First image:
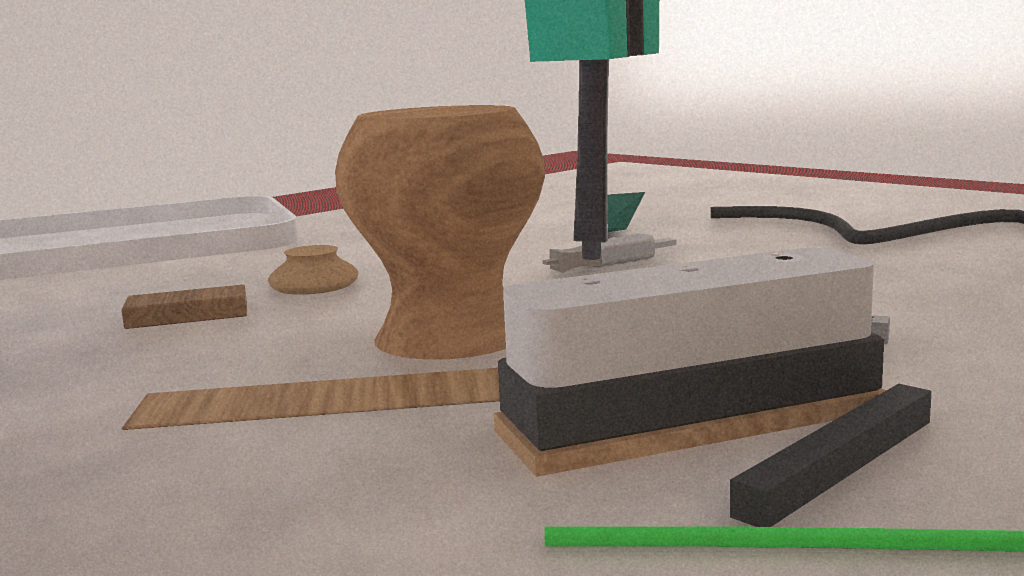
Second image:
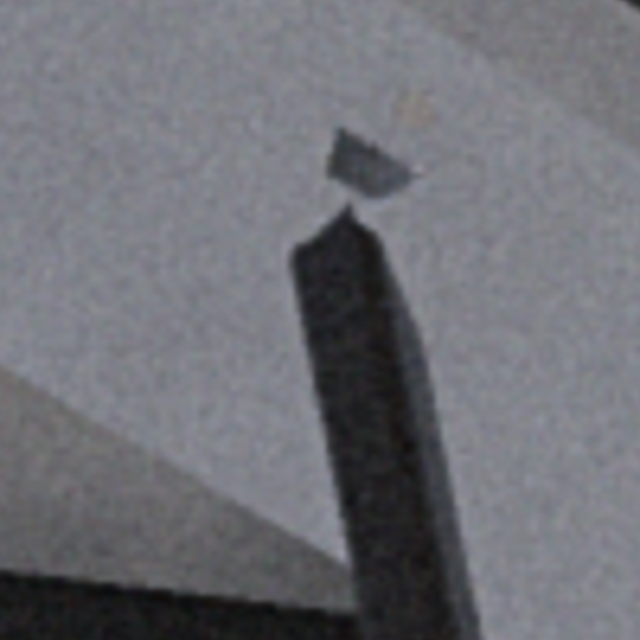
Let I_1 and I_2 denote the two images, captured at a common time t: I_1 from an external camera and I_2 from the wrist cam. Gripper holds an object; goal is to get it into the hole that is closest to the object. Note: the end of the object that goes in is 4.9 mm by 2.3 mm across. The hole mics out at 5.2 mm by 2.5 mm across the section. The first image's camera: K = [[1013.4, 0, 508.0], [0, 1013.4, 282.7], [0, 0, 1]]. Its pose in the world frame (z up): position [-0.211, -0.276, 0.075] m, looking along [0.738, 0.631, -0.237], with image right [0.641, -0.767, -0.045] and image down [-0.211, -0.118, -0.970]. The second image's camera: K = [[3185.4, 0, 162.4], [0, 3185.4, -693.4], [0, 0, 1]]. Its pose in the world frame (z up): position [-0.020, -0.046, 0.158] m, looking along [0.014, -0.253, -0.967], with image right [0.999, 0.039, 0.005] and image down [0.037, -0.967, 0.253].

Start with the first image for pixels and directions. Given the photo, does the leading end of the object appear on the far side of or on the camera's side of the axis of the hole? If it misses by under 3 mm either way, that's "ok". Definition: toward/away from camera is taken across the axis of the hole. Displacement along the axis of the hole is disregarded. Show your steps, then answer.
The first image: tip at (590, 259), hole at (592, 282)
The second image: tip at (345, 249), hole at (366, 172)
Let g be the gap along the axis, d the offset away from the first image's camera, and s the offset to the right in the first image
s ≈ -0.5 mm
In the first image it looks 6.0 mm out along the axis: 0.97 g + 0.24 d = 6.0
In the second image it looks -1.5 mm across the axis (right is positive): 0.9 d + 0.44 s = -1.5
Solving: g = 6.5 mm, d = -1.4 mm
Answer: ok
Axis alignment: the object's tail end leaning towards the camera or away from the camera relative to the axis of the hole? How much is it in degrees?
away, 2°
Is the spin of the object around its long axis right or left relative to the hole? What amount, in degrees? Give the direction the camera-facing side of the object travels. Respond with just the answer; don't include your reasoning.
left, 36°
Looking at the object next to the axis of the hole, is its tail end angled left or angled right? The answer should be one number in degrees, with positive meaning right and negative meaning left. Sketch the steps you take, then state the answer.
Tip at (590, 259)
30 mm back along its center line: (592, 139)
If it were straight, that would be at (587, 140)
The difference has a component of 5.6 px right
At about 4.07 px/mm, that's 5.6 / 4.07 = 1.4 mm
Its tail end leans asin(1.4 / 30) = 3° that way, so its tip points left
Answer: 3
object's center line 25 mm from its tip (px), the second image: (414, 588)
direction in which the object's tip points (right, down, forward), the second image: [-0.06, -0.27, 0.96]
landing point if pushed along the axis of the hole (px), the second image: (337, 179)
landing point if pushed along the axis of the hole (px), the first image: (590, 284)
